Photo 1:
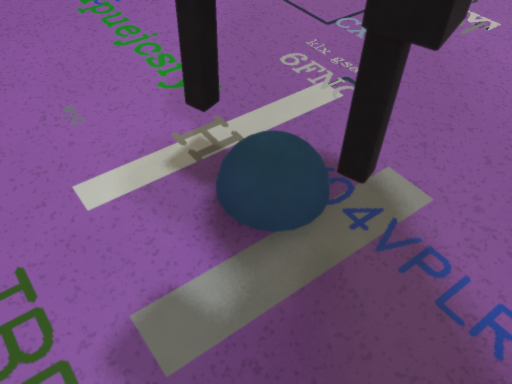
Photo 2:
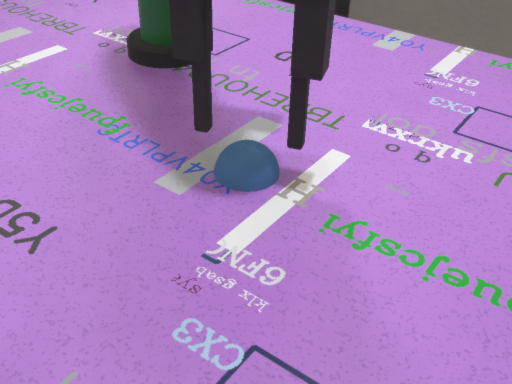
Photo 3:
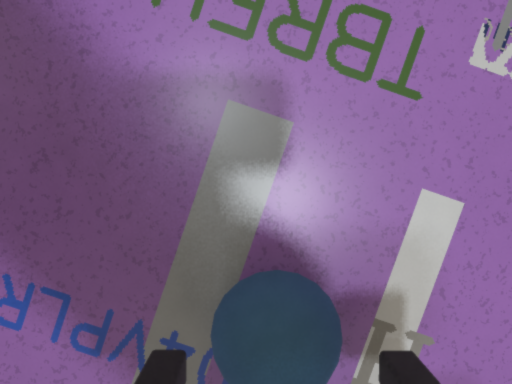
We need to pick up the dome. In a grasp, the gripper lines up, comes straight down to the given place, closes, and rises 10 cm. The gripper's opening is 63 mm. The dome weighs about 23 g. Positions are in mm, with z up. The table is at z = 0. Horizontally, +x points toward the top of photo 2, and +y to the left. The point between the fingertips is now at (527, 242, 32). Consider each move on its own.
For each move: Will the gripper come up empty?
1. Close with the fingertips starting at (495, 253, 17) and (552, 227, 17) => Yes.
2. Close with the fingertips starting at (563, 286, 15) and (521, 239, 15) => Yes.
